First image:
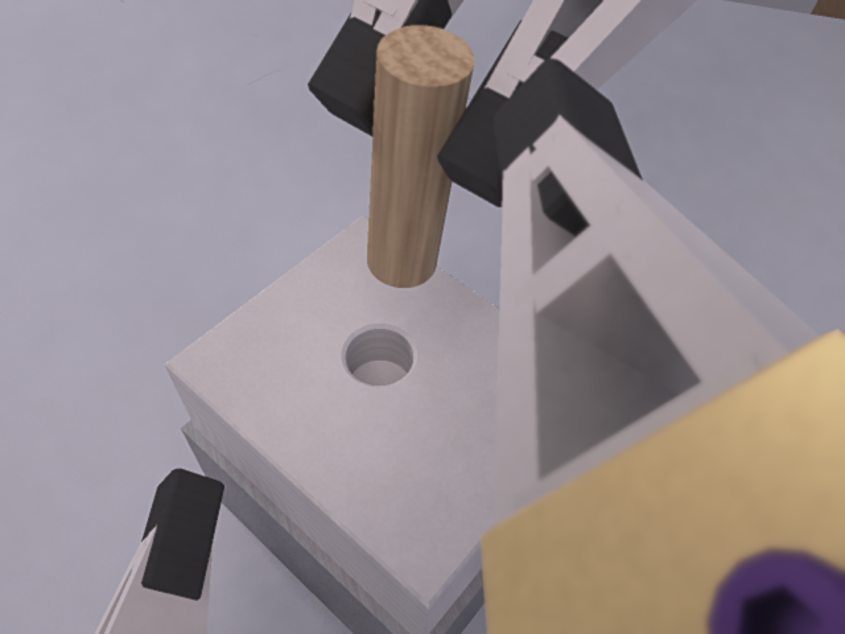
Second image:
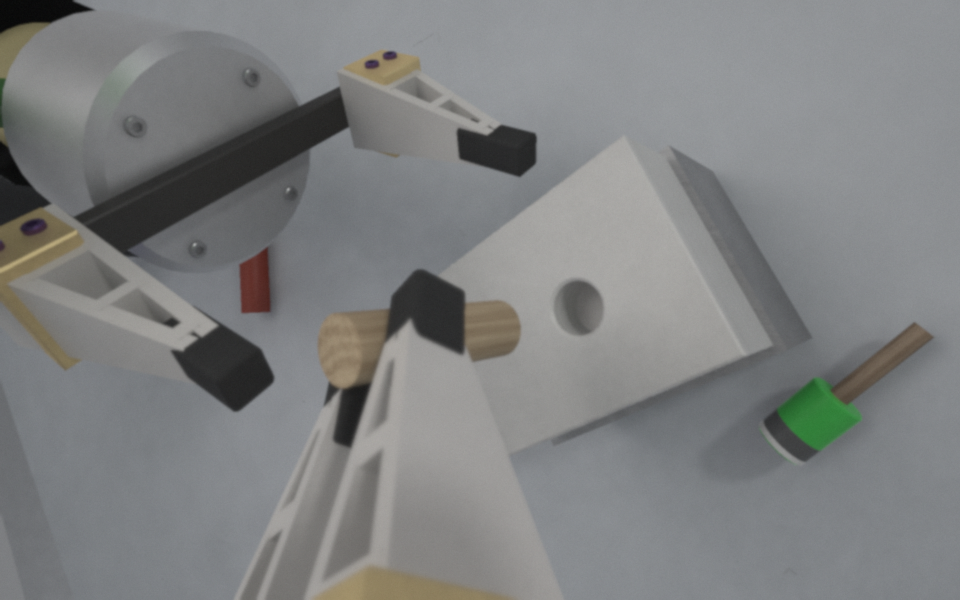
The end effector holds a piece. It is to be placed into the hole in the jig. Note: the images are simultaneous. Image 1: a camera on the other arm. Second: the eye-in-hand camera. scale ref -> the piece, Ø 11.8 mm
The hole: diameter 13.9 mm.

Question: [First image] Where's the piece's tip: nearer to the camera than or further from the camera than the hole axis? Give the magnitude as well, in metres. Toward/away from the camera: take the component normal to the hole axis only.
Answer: 0.0007 m nearer
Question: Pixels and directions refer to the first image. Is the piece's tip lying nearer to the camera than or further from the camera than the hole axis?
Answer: Nearer
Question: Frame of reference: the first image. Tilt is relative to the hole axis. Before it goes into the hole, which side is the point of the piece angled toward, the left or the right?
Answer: It's angled toward the left.
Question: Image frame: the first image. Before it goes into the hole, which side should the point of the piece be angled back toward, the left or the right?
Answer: It should be angled back toward the right.
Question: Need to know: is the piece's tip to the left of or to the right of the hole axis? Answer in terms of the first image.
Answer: Right
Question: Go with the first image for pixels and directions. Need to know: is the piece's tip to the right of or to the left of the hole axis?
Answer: Right
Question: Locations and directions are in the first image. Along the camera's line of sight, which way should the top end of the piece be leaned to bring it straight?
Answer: Away from the camera
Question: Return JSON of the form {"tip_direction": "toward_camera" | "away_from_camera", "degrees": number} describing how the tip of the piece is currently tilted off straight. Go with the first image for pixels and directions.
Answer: {"tip_direction": "away_from_camera", "degrees": 2}
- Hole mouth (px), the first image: (379, 354)
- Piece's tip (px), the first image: (401, 259)
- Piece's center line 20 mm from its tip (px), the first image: (412, 172)
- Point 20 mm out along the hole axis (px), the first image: (379, 293)
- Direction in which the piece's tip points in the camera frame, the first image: [-0.10, 0.56, 0.82]
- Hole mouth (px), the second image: (576, 308)
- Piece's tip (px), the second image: (498, 328)
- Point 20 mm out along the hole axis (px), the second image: (532, 310)
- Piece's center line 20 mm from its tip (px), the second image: (428, 337)
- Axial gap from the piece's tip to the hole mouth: 0.0301 m
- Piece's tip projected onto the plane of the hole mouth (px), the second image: (569, 321)
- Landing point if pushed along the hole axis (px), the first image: (398, 357)
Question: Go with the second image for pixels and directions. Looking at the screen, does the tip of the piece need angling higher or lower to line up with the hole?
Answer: Lower
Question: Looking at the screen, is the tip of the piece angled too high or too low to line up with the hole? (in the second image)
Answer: Too high
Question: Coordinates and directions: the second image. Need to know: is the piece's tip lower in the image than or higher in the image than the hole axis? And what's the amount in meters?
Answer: 0.0032 m lower
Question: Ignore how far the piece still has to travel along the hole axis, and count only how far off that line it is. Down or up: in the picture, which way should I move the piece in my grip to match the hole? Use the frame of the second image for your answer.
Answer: up
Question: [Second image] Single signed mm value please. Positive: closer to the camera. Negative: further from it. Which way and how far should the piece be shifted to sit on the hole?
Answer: 2.3
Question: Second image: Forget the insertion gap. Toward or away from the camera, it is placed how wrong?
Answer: Too far away from the camera
